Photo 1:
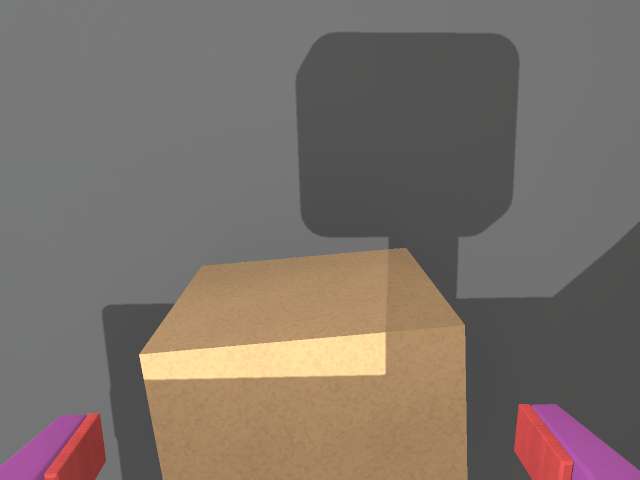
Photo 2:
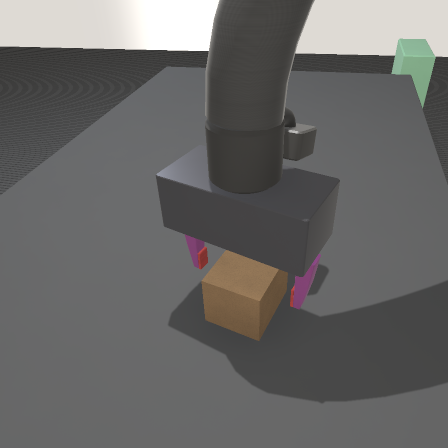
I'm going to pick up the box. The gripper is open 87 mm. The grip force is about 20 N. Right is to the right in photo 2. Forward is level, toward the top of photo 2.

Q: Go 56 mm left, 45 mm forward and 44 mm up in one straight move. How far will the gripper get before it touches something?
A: About 21 mm
